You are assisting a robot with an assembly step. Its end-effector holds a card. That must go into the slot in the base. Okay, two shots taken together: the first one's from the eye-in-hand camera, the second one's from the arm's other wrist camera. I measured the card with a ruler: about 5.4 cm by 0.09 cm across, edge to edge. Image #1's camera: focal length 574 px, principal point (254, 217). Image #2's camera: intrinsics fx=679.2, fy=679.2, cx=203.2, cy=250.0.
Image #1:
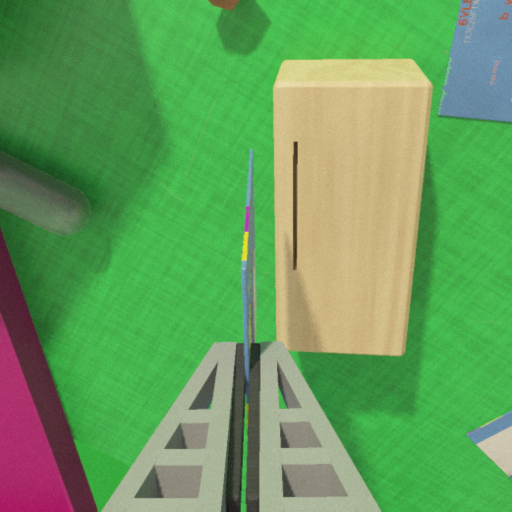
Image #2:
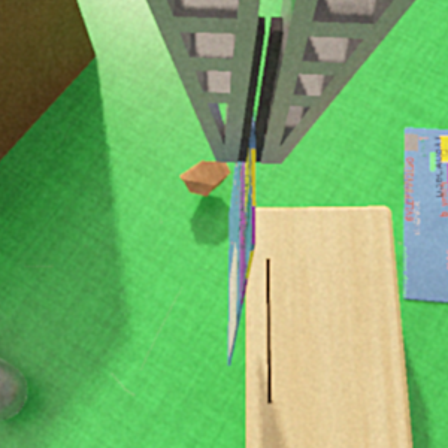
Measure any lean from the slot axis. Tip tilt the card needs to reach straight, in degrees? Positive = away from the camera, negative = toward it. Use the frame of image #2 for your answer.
+3°

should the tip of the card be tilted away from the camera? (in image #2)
yes

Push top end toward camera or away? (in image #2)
toward

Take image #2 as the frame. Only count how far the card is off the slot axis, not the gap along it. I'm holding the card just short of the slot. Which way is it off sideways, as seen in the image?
Left.

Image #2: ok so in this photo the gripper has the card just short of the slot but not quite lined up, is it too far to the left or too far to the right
too far to the left

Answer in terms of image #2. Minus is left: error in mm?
-12.8 mm

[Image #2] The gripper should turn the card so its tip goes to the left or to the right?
So the tip goes to the right.

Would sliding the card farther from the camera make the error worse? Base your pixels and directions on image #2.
Yes

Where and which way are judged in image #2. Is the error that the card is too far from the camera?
Yes

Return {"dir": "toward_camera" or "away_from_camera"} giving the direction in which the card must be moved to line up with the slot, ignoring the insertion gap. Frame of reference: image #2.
{"dir": "toward_camera"}
